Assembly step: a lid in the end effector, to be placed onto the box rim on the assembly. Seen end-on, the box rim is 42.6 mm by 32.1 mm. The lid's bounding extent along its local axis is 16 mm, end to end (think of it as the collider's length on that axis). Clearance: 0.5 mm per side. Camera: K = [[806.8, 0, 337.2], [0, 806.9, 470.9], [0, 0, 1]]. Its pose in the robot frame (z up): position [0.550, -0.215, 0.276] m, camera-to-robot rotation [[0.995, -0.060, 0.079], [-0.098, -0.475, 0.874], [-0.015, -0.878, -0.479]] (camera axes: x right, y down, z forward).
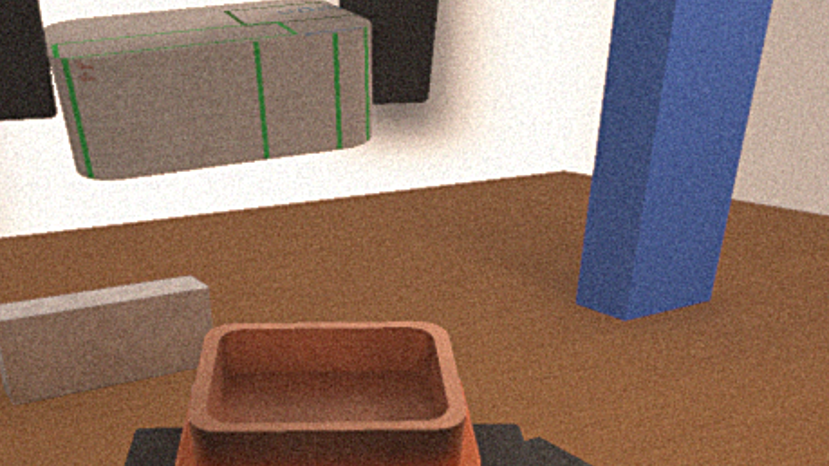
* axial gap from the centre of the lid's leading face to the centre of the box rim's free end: 29.0 mm

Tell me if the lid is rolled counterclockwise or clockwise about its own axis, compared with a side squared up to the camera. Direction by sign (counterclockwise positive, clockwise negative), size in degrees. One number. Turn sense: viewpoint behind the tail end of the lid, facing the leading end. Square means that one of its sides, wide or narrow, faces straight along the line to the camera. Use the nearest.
+9

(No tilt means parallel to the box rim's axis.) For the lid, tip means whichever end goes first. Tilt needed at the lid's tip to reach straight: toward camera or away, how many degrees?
Away, 2°

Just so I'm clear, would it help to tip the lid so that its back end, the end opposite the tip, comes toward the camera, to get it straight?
Yes
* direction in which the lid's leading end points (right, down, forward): [0.04, 0.79, 0.61]
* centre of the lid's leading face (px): (215, 133)

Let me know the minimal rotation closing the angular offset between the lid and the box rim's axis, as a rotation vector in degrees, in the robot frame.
[2, 2, 0]

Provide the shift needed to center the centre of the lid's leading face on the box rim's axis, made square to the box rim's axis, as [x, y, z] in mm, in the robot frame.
[15.8, -29.2, -5.6]

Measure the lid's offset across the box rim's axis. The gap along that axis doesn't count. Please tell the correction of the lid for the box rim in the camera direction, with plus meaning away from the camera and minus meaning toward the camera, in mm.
-29.6 mm

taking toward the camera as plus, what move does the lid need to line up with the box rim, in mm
+29.6 mm
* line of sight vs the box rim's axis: 57 degrees
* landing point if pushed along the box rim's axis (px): (230, 291)
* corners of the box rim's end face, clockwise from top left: (207, 323), (445, 321), (470, 428), (184, 431)
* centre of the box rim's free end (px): (327, 371)

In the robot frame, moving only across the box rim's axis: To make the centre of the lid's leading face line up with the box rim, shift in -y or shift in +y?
-y

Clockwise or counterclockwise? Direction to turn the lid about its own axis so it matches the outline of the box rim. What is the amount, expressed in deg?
17 degrees clockwise
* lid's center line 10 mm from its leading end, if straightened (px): (209, 68)
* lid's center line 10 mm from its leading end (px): (207, 68)
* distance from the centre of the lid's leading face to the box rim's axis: 33.7 mm
